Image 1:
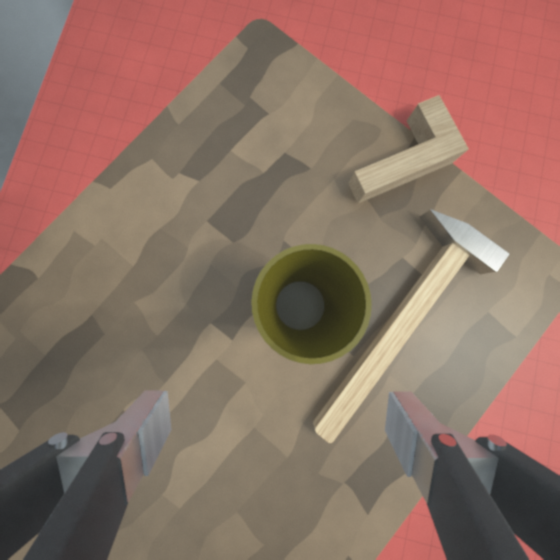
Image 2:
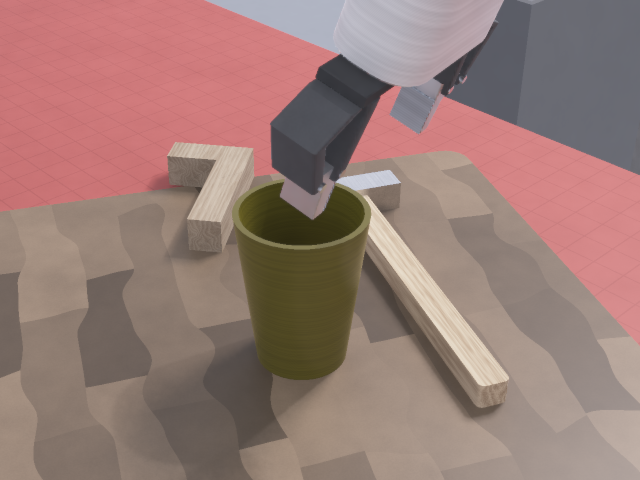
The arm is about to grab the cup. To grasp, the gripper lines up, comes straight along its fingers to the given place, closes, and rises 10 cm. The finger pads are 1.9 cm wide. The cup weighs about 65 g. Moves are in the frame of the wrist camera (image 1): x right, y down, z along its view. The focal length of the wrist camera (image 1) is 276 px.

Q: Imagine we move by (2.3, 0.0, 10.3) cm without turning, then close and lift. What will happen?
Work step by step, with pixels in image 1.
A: Open fingertips: (251, 347) and (364, 348)
Their height above the table: 4.8 cm
Way in: clear.
The fingers overlap it by 3.0 cm from their tips.
They meet a corner or a slope.
That's too steep for friction to hold.
Answer: It slips out as the fingers close.
